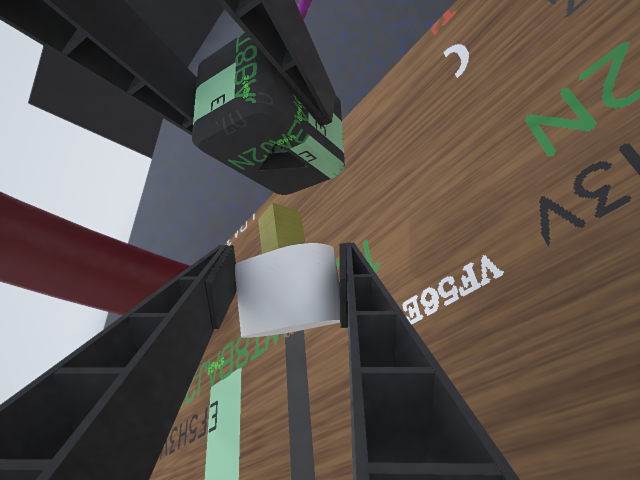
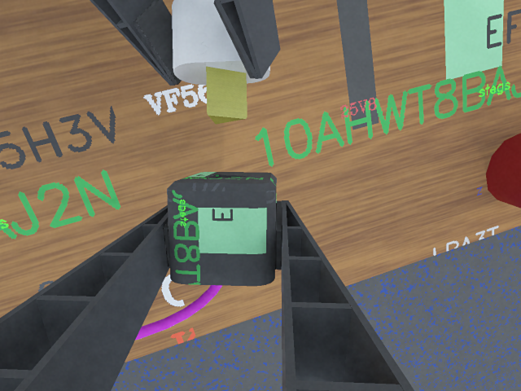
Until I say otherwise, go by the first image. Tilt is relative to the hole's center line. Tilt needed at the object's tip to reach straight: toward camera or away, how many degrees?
Away, 5°
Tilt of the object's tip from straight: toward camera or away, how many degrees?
Toward, 5°
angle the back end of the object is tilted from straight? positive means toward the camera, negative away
-5°
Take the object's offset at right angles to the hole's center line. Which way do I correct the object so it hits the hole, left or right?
right
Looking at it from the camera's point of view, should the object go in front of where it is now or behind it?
behind
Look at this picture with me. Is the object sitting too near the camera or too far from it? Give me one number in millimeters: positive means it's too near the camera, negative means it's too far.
+2 mm
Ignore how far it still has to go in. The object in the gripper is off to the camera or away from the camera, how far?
To the camera, 2 mm.
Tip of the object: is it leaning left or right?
Left.
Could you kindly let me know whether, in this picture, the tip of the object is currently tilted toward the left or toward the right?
The tip is tilted toward the left.
